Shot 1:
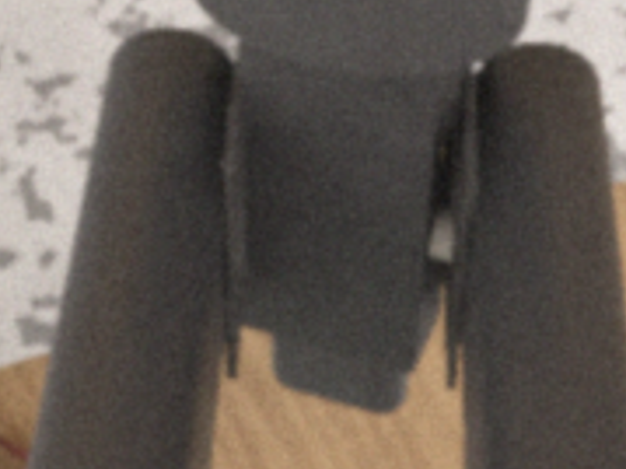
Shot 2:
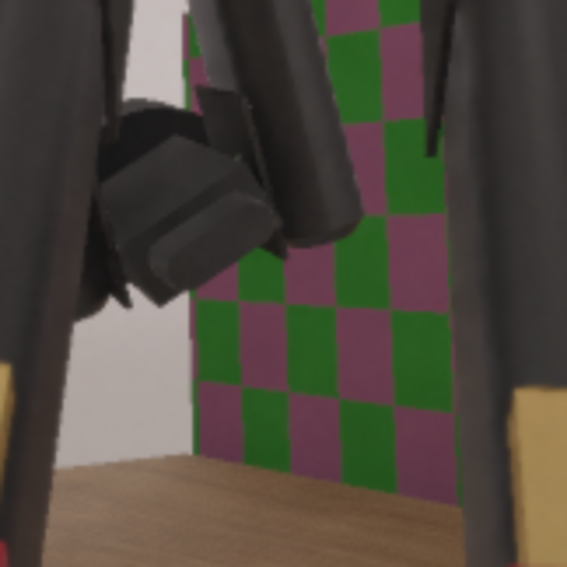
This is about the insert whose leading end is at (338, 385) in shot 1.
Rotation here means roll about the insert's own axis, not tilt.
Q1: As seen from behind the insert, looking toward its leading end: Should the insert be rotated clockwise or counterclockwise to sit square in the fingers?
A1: Counterclockwise

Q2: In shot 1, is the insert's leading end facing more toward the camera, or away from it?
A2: Away

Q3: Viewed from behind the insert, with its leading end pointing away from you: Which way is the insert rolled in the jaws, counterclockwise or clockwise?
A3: Clockwise

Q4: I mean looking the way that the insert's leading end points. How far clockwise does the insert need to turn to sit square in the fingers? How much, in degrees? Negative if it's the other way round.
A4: -17

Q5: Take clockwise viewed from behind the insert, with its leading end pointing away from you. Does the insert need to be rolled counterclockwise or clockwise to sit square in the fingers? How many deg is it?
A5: 17 degrees counterclockwise
